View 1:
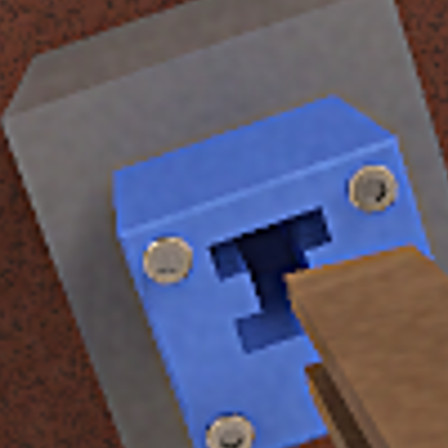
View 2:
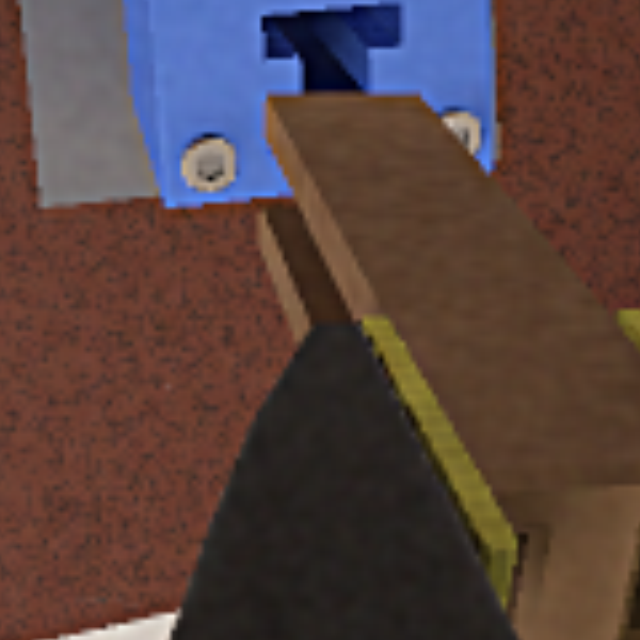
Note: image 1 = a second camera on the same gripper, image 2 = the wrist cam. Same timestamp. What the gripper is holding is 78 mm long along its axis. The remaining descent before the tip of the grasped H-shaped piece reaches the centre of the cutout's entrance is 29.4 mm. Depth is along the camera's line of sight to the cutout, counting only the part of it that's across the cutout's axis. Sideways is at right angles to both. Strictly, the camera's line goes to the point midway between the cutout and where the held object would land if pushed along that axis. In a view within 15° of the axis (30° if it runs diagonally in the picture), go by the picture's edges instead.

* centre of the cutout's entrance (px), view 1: (282, 281)
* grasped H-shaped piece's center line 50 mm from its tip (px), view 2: (465, 383)
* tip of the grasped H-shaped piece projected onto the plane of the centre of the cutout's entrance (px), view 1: (320, 260)
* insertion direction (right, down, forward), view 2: [0.00, -0.24, 0.97]
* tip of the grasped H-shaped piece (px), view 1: (359, 319)
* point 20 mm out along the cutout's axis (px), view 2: (373, 124)
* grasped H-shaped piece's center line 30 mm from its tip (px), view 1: (420, 401)

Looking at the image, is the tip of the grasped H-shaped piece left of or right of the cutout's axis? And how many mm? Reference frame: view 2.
left, 5.8 mm

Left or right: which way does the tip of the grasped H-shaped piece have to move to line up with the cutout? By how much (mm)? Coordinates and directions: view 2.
right, 5.8 mm
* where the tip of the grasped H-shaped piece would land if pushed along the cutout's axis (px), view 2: (287, 91)

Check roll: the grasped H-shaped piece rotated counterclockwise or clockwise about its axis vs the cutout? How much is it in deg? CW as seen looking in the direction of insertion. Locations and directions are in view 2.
clockwise, 6°

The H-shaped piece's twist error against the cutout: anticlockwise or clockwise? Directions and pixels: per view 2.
The twist error is clockwise.
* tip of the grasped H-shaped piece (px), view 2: (337, 167)
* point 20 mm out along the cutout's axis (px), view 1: (304, 321)

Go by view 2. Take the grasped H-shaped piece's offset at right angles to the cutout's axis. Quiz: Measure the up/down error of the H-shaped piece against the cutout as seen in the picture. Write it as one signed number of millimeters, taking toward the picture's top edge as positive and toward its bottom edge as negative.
-1.7 mm

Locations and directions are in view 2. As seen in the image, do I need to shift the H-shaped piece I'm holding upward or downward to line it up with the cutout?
upward
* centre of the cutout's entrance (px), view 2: (335, 77)

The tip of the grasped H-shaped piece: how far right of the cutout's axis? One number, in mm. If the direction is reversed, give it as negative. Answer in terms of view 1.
6.0

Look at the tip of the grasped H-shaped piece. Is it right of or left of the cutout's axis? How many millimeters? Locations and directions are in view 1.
right, 6.0 mm
